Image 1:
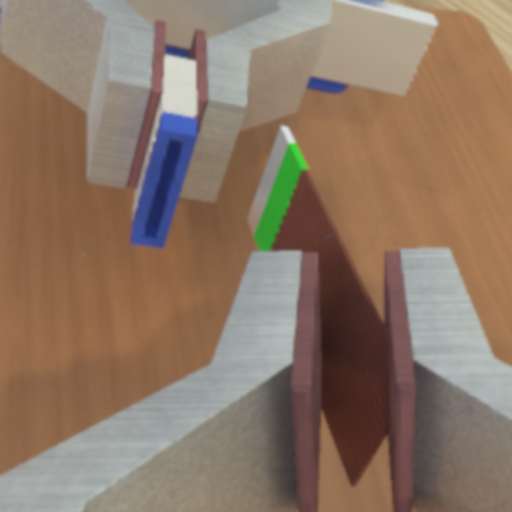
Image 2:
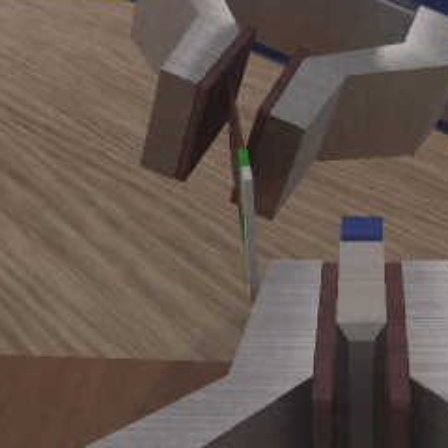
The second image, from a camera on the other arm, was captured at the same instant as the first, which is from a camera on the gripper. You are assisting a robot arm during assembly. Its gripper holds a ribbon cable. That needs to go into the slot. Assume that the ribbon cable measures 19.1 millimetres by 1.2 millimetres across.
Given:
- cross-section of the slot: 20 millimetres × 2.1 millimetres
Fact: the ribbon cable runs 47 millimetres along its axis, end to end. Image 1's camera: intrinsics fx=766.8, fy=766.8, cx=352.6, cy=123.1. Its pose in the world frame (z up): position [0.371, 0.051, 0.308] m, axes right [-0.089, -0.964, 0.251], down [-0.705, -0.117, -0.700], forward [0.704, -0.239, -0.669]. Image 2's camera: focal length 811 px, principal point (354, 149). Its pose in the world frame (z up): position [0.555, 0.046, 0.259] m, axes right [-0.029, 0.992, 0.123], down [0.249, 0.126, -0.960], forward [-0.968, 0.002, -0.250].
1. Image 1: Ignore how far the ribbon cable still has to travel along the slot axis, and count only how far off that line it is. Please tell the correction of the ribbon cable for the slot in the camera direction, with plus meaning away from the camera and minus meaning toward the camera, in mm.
+3 mm

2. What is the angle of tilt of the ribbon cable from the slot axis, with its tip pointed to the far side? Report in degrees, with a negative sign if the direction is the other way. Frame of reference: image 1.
-4.0

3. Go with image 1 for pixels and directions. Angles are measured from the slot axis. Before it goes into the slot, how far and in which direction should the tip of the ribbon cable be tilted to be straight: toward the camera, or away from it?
4.0° away from the camera

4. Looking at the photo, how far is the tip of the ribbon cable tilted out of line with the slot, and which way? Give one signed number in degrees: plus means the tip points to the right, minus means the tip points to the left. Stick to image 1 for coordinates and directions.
-11.5°

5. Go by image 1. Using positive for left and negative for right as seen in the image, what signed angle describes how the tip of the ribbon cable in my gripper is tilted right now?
11.5°

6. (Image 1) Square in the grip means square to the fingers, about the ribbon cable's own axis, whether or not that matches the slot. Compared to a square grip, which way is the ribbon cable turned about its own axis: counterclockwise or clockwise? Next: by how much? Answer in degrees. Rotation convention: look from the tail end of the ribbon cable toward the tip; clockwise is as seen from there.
21.7 deg clockwise

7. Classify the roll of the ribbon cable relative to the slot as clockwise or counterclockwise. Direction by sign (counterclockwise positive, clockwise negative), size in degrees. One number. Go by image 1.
0.3

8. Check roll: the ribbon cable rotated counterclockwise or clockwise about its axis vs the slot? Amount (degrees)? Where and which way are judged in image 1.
0.3 deg counterclockwise

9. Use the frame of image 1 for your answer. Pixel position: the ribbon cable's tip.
(266, 174)

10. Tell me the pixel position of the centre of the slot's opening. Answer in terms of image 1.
(162, 192)

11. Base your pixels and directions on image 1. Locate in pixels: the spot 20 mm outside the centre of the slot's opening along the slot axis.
(158, 286)

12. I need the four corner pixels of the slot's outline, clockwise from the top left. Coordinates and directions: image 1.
(169, 140), (183, 143), (155, 239), (142, 237)

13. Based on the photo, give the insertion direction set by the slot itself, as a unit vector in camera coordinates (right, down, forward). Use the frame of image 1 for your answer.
[-0.17, -0.57, 0.80]

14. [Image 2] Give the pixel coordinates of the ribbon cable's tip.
(251, 242)

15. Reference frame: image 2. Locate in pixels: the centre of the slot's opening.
(361, 289)

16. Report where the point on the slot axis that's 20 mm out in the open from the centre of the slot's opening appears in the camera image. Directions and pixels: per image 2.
(361, 216)

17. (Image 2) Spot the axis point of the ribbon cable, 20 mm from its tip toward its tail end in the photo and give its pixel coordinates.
(240, 177)

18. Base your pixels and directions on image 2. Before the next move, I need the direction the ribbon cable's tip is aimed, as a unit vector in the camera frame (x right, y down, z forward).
[0.20, 0.41, -0.89]

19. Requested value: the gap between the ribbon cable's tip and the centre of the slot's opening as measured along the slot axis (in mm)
0

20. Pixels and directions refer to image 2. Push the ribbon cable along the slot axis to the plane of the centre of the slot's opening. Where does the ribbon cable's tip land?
(251, 244)

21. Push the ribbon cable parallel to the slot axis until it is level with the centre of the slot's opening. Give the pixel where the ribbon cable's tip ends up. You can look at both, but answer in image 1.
(266, 172)

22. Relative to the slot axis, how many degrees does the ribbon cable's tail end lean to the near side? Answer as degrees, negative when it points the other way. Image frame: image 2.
-2.1

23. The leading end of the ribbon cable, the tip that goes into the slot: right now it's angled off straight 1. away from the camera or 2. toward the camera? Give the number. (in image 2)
2

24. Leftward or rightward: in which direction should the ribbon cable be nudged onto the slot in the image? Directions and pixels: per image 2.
Rightward
